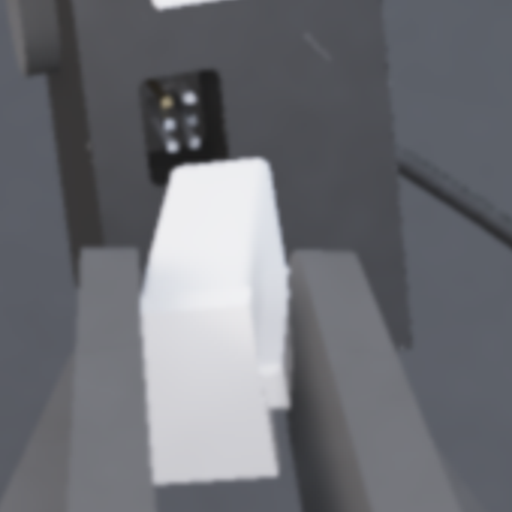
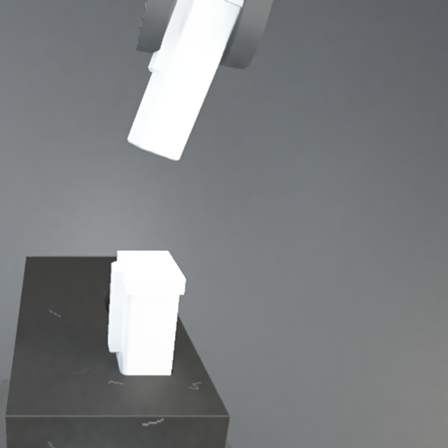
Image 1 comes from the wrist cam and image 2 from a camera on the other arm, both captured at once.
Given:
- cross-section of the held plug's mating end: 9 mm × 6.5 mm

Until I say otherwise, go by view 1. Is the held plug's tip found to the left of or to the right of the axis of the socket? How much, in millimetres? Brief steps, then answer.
Tip at (229, 223), socket at (184, 127)
Gap along the axis ≈ 25.6 mm
Pushed straight in, it lands at (153, 117)
Its miss has a component of 31.3 px left
Scale that way ≈ 11.64 px/mm
Offset = 31.3 / 11.64 = 2.7 mm
Answer: Left, 2.7 mm
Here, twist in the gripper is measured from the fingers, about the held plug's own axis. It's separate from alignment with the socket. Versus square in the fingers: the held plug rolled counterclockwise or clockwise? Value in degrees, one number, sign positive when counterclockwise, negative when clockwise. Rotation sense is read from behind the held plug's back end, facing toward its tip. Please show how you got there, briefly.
Across its tip, its midline runs from (183, 227) to (276, 218)
Square in the fingers, that would run from (182, 219) to (277, 226)
So it's rolled about 11° counterclockwise
Answer: 11
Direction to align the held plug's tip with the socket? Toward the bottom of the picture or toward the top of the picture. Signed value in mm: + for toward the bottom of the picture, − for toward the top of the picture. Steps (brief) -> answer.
Tip at (229, 223), socket at (184, 127)
Gap along the axis ≈ 25.6 mm
Pushed straight in, it lands at (153, 117)
Its miss has a component of 11.3 px toward the top of the picture
Scale that way ≈ 11.43 px/mm
Offset = 11.3 / 11.43 = 1.0 mm
Answer: 1.0
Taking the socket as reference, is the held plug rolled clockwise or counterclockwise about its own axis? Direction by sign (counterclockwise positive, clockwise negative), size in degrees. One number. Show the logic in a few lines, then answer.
Across its tip, its midline runs from (183, 227) to (276, 218)
Matched to the socket, that would run from (182, 225) to (277, 220)
So it's rolled about 3° counterclockwise
Answer: 3
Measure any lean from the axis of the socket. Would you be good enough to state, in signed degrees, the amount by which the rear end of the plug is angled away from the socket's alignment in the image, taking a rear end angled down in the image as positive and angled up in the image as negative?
+4°
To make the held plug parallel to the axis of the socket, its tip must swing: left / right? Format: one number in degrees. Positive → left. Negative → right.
18
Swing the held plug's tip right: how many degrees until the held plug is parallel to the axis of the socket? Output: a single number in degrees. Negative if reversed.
-18
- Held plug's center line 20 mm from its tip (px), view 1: (204, 369)
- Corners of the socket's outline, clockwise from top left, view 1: (137, 80), (219, 66), (231, 174), (150, 188)
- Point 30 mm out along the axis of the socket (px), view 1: (285, 257)
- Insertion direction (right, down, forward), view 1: [-0.15, -0.19, 0.97]
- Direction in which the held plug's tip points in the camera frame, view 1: [0.17, -0.27, 0.95]
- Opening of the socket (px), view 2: (124, 301)
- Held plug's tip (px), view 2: (151, 150)
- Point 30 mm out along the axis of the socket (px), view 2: (135, 119)
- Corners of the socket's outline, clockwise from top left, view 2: (101, 290), (140, 290), (149, 312), (106, 312)
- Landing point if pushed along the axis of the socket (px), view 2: (140, 304)
